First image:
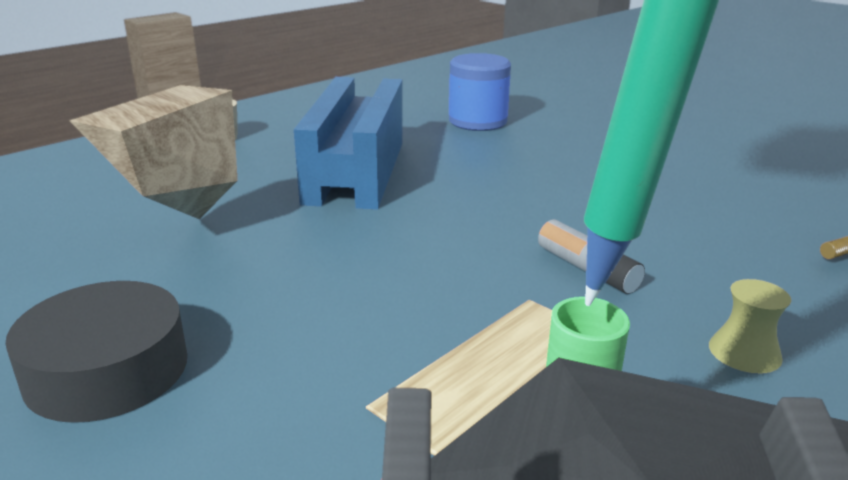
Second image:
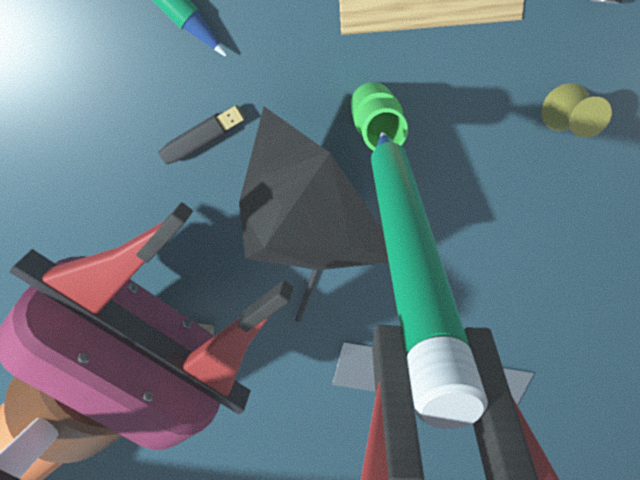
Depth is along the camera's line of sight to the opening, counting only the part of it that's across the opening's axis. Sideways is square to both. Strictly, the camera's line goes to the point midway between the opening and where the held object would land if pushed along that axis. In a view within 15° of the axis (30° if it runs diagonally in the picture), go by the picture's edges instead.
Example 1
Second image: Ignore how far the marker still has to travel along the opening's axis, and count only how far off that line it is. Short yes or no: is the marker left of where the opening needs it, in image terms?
Yes

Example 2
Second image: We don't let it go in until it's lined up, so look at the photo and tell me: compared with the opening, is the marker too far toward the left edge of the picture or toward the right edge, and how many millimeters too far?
Toward the left edge, 1 mm

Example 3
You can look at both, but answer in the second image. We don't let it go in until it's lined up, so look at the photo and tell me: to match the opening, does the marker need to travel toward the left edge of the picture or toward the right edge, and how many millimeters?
Toward the right edge, 1 mm

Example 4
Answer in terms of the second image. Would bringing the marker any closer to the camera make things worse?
Yes

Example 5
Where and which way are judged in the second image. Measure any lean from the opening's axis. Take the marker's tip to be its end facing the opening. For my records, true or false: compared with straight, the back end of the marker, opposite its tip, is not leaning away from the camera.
False

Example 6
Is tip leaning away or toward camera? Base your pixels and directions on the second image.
toward

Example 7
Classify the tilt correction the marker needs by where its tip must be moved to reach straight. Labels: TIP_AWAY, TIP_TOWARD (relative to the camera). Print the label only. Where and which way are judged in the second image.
TIP_AWAY

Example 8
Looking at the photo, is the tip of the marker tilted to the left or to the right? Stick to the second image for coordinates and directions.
To the right.

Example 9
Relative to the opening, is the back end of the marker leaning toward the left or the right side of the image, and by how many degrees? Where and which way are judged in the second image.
Toward the left side, 4 degrees
